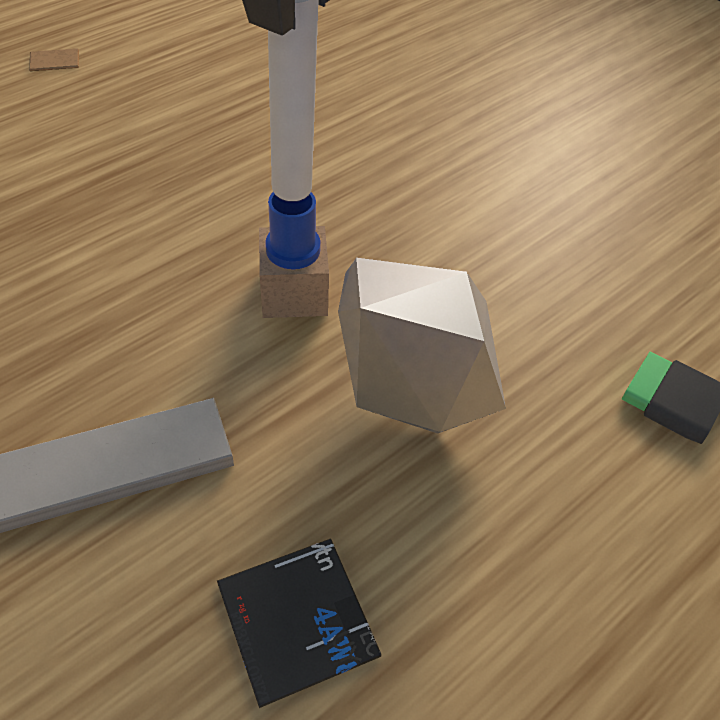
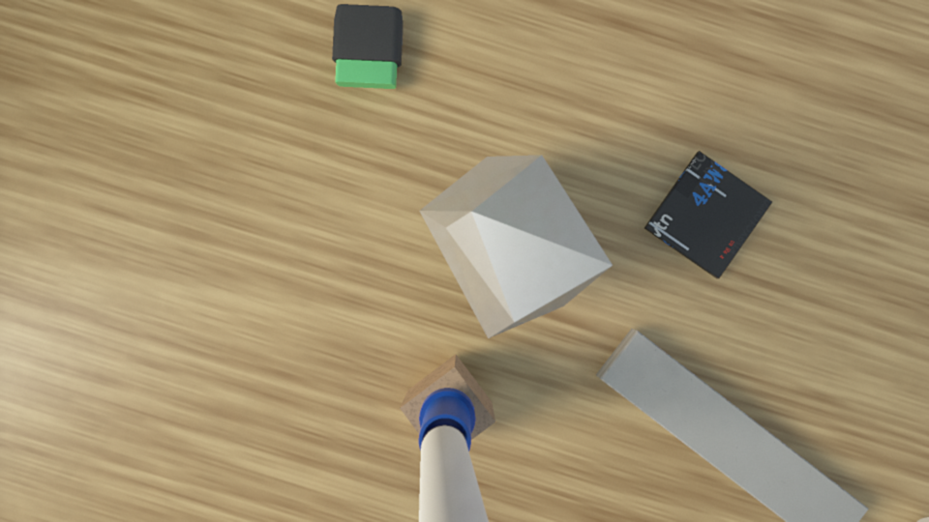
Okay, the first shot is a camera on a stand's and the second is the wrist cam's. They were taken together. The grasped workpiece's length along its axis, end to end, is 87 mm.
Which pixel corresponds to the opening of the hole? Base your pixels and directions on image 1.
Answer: x=292, y=201
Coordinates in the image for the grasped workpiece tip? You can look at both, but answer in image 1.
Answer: x=291, y=187
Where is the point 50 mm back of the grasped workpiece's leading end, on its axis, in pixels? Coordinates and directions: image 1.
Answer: x=292, y=84
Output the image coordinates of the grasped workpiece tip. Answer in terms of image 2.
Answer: x=444, y=448
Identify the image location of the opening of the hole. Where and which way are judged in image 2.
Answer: x=444, y=440
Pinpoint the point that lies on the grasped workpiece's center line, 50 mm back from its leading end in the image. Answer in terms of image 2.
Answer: x=452, y=519
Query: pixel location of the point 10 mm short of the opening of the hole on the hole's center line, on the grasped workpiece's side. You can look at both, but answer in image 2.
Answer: x=443, y=452
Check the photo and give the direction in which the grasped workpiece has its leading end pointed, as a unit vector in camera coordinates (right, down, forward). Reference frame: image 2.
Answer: [-0.09, 0.08, 0.99]
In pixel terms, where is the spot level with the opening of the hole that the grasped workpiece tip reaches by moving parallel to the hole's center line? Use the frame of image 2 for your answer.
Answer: x=444, y=440
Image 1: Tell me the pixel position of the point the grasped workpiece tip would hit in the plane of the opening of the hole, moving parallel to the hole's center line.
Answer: x=292, y=201
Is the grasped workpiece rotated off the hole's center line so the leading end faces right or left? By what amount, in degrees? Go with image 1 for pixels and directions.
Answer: Left, 1°
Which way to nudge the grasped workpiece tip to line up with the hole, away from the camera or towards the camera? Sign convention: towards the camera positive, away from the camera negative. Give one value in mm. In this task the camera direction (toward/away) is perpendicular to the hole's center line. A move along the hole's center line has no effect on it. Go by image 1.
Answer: 0
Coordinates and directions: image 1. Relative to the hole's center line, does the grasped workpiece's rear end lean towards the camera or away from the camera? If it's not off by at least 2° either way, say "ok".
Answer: Towards
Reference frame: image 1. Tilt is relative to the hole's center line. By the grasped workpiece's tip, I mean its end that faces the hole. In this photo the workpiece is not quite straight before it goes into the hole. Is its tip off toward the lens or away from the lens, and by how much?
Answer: Away from the lens, 7°
